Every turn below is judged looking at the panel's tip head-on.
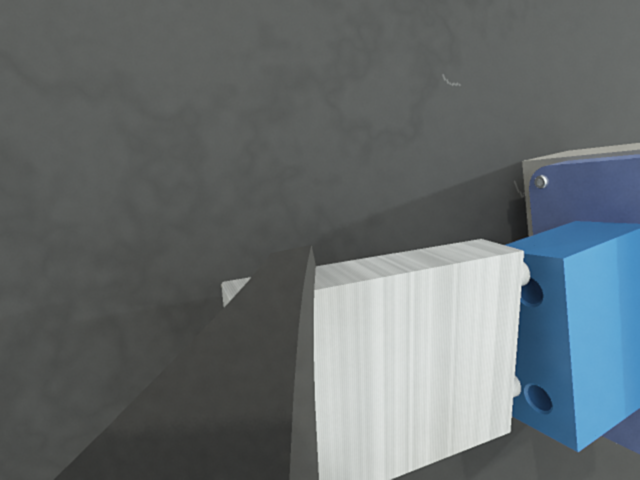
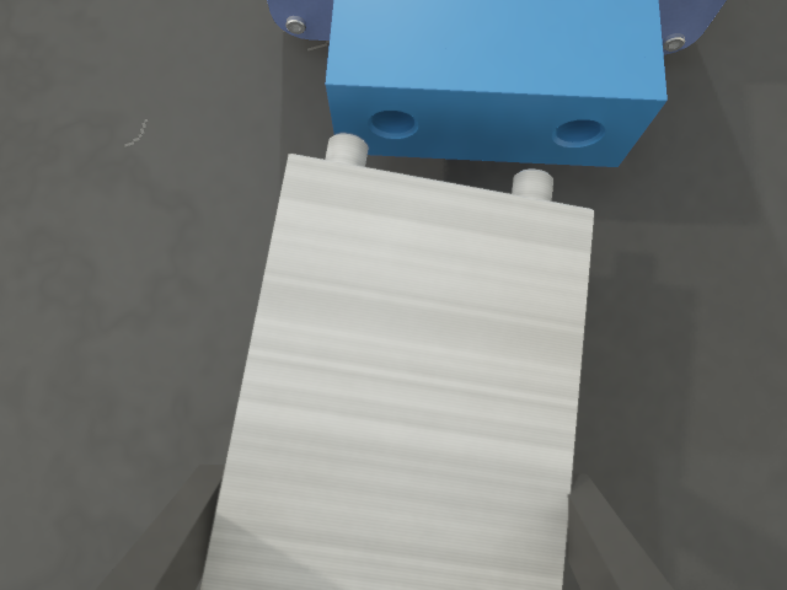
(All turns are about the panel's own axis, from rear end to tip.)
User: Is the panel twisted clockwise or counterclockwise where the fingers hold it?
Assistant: counterclockwise
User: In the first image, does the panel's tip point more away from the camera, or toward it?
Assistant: away
